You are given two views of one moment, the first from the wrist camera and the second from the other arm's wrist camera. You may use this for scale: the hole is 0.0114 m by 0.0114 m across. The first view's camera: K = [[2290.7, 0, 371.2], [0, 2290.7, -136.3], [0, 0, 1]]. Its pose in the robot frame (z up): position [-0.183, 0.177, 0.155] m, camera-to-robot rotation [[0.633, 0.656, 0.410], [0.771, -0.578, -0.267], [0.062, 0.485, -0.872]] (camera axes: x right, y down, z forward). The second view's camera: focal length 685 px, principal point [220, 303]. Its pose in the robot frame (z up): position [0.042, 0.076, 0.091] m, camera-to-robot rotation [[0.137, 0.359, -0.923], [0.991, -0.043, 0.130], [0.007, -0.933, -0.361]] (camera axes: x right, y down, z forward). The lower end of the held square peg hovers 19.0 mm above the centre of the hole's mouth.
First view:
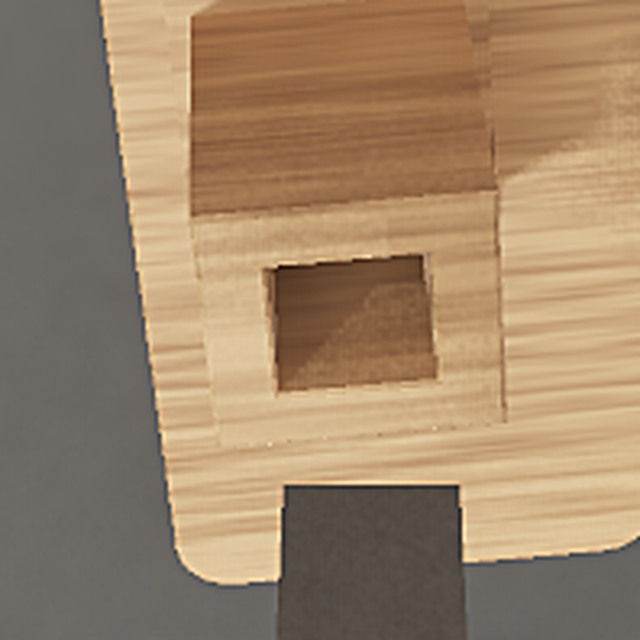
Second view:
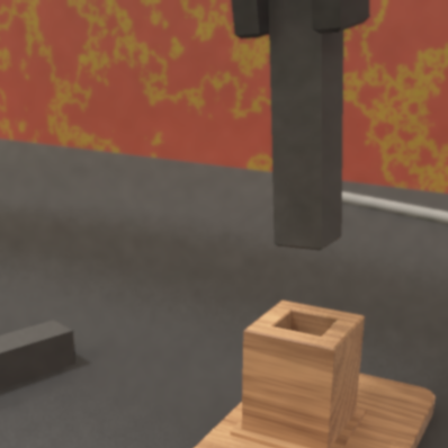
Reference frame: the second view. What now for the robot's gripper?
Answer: Tilt the held square peg's back end 3° right, pivoting on its tip. Twist it 3° counterclockwise, as seen from its back end. Move the held square peg 1.1 mm away from the camera. Then slide it straight in.
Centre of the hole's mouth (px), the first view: [353, 326]
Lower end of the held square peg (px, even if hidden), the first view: [371, 540]
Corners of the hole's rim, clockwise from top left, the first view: [265, 269], [431, 255], [438, 381], [278, 396]
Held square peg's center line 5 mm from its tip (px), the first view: [371, 602]
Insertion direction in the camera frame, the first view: [-0.06, -0.49, 0.87]
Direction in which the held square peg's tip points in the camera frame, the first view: [0.00, -0.49, 0.87]
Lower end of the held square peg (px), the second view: [308, 242]
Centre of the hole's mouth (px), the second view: [305, 322]
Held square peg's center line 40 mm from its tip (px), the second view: [307, 44]
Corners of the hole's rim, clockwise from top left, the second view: [272, 326], [292, 309], [338, 318], [320, 336]
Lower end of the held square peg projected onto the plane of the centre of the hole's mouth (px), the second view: [303, 324]
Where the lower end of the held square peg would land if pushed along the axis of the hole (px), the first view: [354, 339]
